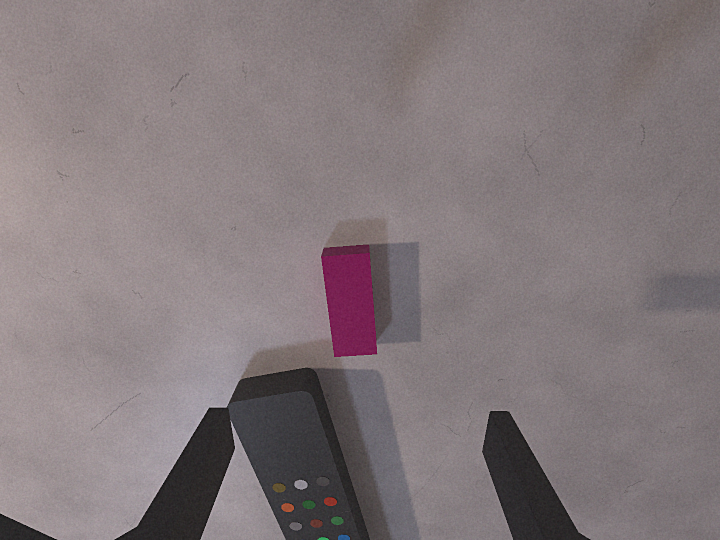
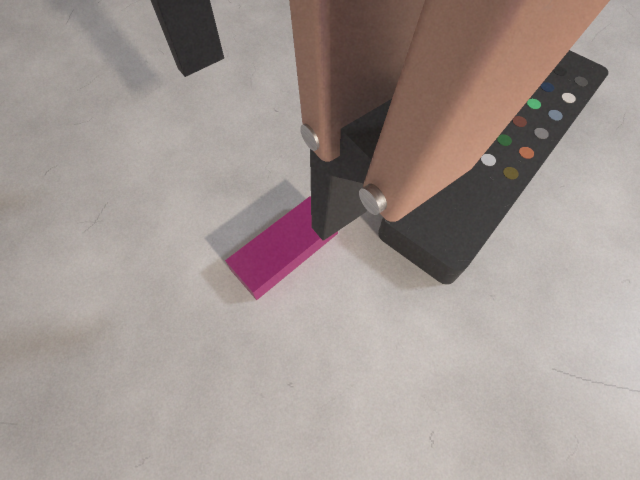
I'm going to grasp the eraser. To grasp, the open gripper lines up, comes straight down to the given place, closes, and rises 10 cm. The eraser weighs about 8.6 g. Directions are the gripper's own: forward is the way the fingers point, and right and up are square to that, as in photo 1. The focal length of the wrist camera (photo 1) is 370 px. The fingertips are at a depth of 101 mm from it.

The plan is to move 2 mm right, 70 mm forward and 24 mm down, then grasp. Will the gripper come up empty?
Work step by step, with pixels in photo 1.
Open fingertips: (290, 350) and (436, 352)
Their height above the table: 6 mm
Way in: clear.
The fingers overlap it by 4 mm from their tips.
Width at the pads: 20 mm
Once gripped, the pads press on it about 5° from head-on.
Weight: about 8.6 g
Center of mass: (351, 302), 23 mm horizontally from the middle of where it's gripped
The pads can hold that.
Answer: No

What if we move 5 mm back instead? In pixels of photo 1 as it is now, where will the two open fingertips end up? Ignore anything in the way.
(227, 445) and (493, 448)
